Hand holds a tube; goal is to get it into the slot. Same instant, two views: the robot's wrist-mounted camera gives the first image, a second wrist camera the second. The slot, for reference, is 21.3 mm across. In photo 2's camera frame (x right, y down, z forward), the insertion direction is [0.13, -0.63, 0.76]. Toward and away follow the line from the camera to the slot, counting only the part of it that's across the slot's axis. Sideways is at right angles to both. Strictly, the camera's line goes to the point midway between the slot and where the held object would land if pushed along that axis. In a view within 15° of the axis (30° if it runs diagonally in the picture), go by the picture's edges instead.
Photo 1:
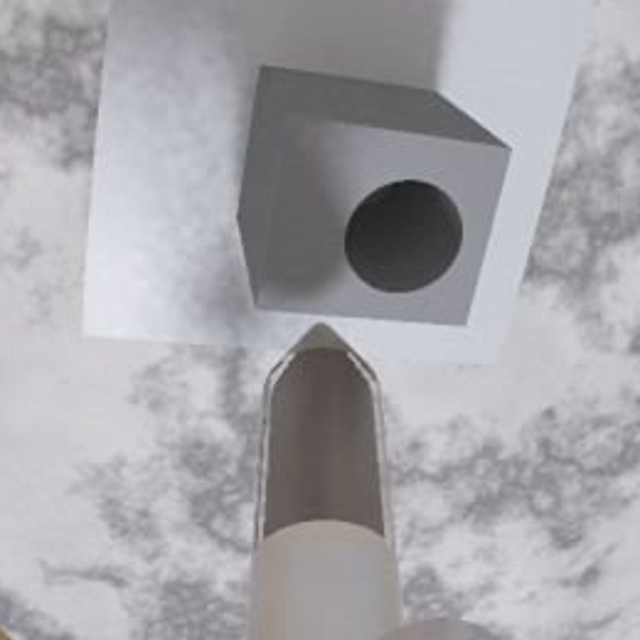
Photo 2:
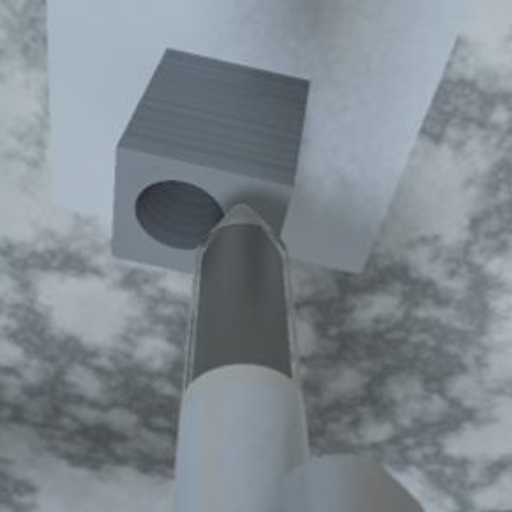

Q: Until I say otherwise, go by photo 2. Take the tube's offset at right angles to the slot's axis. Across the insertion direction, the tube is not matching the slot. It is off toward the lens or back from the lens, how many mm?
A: Toward the lens, 16 mm.
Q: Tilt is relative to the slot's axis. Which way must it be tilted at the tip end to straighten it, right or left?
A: right
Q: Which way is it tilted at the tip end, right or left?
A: left
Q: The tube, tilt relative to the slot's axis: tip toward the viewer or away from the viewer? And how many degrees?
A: 9° away
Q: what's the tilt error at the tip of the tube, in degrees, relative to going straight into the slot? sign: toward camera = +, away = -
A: -9°
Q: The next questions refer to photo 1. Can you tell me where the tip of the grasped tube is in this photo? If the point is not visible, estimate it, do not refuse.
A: (321, 334)
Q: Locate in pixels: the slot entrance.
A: (404, 238)
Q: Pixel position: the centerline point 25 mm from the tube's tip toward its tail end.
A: (322, 435)
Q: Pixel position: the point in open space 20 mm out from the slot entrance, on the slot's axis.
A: (437, 287)
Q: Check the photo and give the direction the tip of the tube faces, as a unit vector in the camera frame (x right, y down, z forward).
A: [-0.03, -0.55, 0.84]
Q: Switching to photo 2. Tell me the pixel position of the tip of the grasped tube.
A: (241, 212)
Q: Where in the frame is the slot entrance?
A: (179, 216)
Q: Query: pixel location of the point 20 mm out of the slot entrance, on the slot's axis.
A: (158, 279)
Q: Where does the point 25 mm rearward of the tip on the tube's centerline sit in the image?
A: (242, 294)
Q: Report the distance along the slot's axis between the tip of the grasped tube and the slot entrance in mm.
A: 10 mm
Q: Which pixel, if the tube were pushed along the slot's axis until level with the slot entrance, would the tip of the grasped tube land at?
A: (249, 182)
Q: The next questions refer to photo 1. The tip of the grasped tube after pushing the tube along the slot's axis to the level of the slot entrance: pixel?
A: (311, 306)
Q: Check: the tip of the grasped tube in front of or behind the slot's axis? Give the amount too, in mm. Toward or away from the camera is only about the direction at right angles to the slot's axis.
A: 4 mm behind
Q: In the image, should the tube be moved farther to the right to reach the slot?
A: Yes
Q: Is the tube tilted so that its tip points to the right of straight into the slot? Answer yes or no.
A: yes
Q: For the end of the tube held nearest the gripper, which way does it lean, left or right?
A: left
